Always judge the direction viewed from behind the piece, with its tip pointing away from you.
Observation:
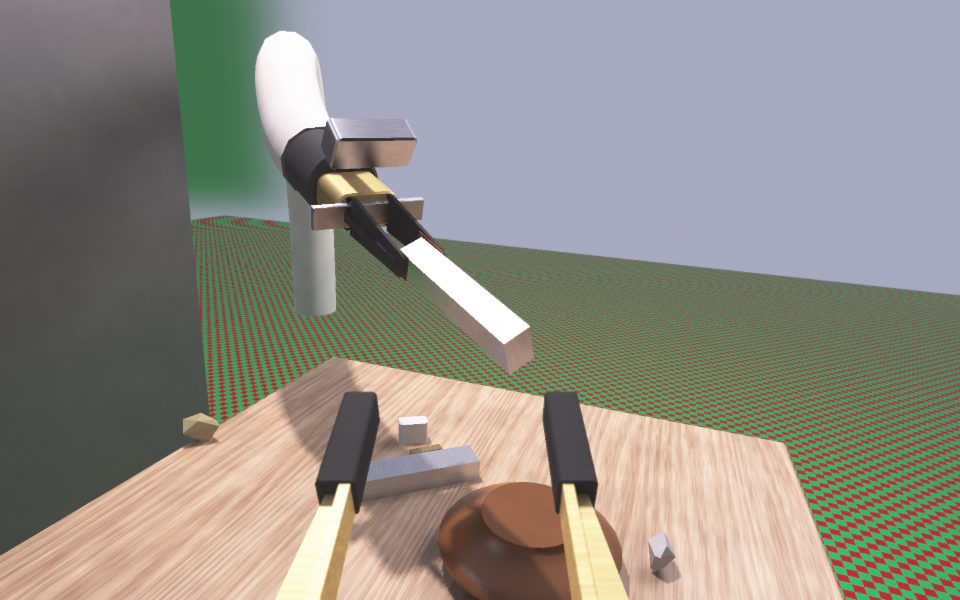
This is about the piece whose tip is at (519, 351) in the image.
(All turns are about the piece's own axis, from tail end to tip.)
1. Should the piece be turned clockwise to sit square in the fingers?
No
